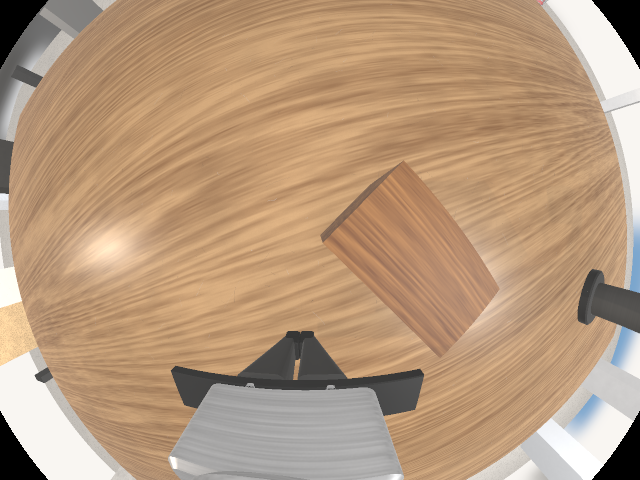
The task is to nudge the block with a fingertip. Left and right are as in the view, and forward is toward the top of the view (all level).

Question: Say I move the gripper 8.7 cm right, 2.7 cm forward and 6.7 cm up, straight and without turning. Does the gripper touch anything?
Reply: Yes.
